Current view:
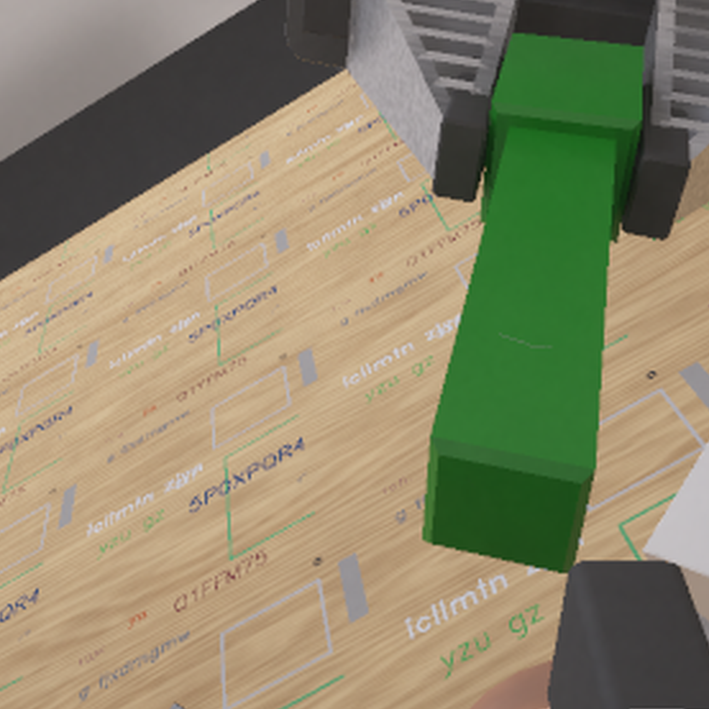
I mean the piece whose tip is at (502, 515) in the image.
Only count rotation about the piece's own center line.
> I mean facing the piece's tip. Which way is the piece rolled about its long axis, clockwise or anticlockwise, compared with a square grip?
anticlockwise

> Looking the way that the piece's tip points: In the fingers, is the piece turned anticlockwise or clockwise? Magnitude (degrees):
clockwise, 3°

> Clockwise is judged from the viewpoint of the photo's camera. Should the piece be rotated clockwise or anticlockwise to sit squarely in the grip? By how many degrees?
clockwise, 3°
